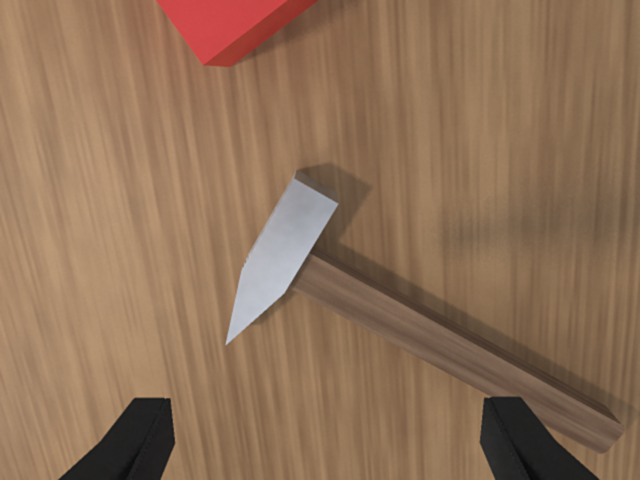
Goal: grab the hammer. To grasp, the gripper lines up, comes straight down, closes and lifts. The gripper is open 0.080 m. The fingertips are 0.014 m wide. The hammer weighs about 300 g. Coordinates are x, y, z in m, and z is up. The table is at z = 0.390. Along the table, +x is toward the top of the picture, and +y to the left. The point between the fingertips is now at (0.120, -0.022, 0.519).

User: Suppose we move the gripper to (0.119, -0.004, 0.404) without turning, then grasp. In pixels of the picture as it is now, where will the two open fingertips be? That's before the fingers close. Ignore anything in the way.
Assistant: (202, 268) and (373, 267)

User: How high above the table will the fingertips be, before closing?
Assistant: 0.014 m

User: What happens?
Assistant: It's held firmly, and lifts cleanly.
